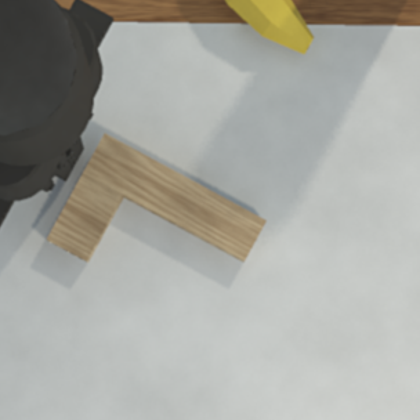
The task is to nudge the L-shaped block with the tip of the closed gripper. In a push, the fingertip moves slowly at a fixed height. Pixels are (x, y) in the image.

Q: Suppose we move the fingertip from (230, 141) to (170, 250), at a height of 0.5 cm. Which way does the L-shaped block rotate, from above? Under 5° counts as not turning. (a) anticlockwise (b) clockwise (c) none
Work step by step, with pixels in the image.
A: In the image, it goes mostly down.
The center of mass is at (148, 204).
The push's line passes right of the center of mass.
Pushing down, right of the center of mass, turns it clockwise.
Answer: b
